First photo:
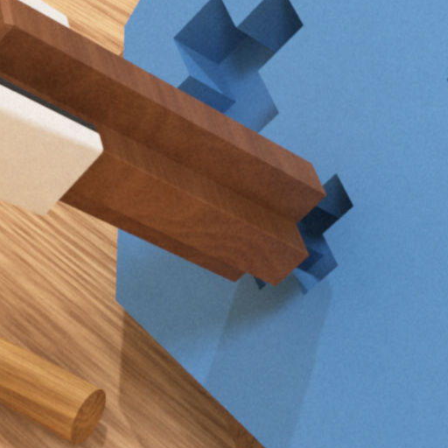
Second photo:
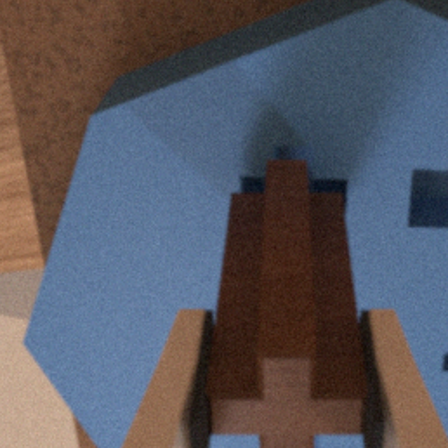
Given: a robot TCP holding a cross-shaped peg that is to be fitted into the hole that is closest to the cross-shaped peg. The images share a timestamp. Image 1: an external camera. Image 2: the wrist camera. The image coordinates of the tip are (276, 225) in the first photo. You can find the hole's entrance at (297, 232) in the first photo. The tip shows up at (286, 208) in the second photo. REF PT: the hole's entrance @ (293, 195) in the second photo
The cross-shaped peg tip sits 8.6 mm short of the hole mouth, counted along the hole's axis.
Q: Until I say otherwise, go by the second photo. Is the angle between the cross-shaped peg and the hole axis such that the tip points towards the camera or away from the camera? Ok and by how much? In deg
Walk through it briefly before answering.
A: If it were straight, the cross-shaped peg would be seen about 29° from end-on
It's seen about 27° from end-on
Its back end leans 29 - 27 = 2° towards the camera, so its tip points away from the camera
=> 2 degrees away
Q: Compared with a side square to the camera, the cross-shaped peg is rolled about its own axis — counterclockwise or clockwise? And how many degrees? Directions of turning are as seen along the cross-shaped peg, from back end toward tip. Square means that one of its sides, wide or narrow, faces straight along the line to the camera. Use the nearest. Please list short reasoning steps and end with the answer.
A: Across its tip, its midline runs from (236, 208) to (337, 208)
Square to the camera, that would run from (236, 208) to (337, 208)
So it's rolled about 0°
=> 0 degrees
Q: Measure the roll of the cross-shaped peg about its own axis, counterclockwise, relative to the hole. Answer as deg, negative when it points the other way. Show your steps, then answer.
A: Across its tip, its midline runs from (236, 208) to (337, 208)
Matched to the hole, that would run from (236, 208) to (337, 208)
So it's rolled about 0°
=> 0
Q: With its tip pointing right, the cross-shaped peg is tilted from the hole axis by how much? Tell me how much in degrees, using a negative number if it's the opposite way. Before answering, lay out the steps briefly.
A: Tip at (286, 208)
50 mm back along its center line: (286, 300)
If it were straight, that would be at (272, 305)
The difference has a component of 12.9 px right
At about 4.03 px/mm, that's 12.9 / 4.03 = 3.2 mm
Its back end leans asin(3.2 / 50) = 4° that way, so its tip points left
=> -4
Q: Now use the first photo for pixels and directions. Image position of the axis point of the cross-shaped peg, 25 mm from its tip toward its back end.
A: (201, 186)
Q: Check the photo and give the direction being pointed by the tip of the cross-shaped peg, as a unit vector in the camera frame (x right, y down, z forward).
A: [0.76, 0.39, 0.53]
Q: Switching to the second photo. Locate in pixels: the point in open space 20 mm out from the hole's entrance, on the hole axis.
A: (289, 227)
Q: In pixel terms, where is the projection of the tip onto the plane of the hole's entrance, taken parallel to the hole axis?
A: (288, 194)
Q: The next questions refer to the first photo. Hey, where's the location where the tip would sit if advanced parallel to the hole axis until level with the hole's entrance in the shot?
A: (299, 236)
